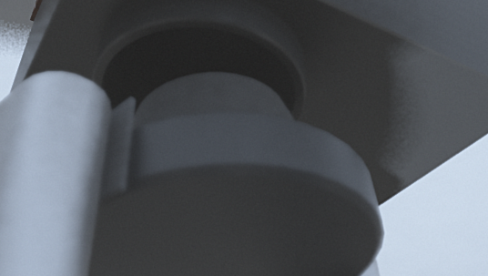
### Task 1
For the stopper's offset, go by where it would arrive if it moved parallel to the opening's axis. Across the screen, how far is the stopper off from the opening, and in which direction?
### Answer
2 mm to the right

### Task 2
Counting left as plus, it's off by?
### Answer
-2 mm

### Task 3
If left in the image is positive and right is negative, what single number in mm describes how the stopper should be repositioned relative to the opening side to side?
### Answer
+2 mm

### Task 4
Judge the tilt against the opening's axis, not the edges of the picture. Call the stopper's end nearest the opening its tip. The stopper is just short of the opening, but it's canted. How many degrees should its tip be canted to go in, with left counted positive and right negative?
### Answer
-5.4°

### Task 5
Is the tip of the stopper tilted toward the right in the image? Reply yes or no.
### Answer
no

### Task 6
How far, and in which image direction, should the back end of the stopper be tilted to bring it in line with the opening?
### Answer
5.4° to the left
